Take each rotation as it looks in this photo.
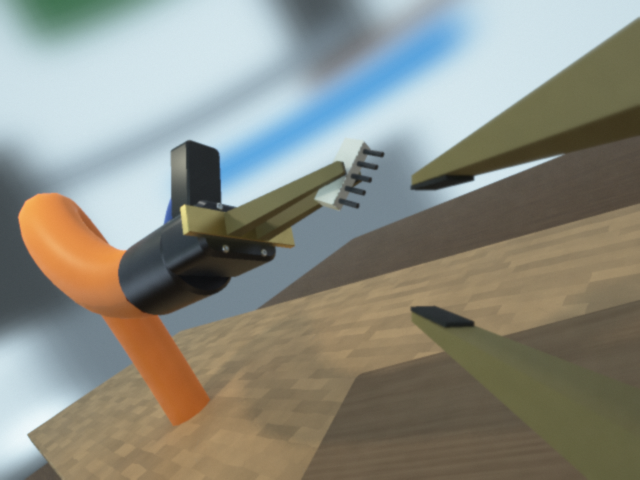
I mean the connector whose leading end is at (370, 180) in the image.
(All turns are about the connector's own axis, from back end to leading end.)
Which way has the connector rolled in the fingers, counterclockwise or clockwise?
clockwise
